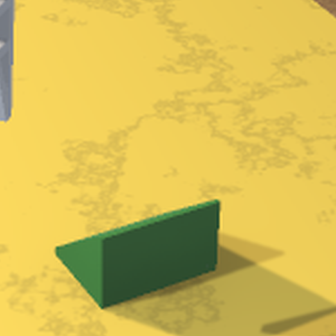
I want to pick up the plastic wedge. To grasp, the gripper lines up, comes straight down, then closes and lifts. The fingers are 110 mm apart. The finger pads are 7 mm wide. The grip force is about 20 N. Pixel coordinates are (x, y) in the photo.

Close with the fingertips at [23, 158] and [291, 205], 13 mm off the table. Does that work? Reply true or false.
false
